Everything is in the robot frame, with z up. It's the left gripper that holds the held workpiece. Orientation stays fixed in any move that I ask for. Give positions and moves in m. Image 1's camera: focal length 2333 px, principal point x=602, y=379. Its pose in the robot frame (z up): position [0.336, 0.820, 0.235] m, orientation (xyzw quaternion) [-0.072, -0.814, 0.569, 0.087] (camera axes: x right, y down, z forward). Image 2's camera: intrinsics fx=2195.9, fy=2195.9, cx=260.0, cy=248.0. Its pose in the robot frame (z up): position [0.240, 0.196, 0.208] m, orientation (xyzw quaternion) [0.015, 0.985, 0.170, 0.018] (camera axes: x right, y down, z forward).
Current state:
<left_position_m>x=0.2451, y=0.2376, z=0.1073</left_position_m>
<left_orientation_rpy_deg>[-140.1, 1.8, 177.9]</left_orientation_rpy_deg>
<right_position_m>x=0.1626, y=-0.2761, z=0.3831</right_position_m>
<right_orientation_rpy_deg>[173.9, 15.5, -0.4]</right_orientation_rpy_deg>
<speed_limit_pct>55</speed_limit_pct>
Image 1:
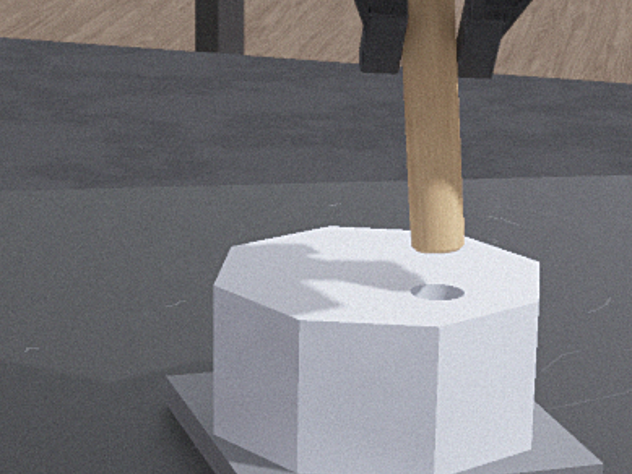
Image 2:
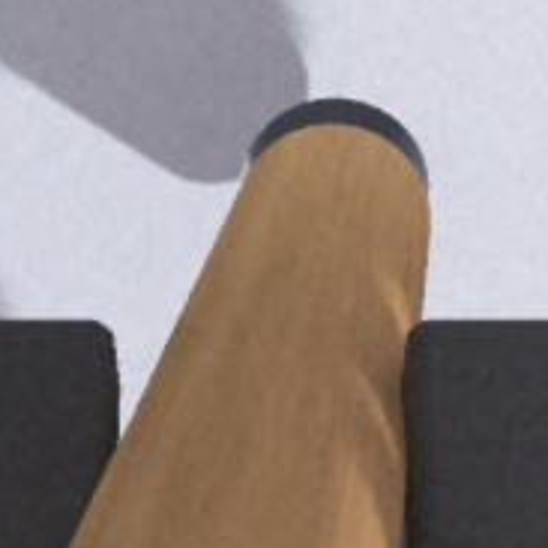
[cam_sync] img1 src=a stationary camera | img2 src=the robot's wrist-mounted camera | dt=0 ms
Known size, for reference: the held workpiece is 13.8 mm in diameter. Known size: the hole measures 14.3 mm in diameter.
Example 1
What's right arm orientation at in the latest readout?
[173.9, 15.5, -0.4]
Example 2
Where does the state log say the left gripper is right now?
x=0.2451, y=0.2376, z=0.1073
